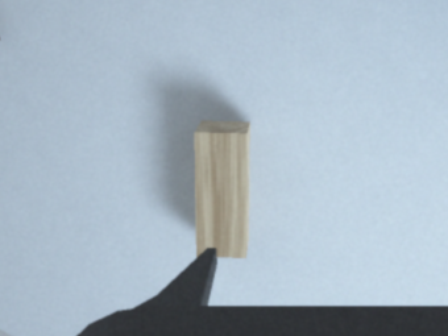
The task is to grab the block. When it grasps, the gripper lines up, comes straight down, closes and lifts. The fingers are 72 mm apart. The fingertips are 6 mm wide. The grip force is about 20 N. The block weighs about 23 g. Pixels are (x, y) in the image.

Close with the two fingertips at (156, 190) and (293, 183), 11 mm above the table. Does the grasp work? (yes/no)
yes
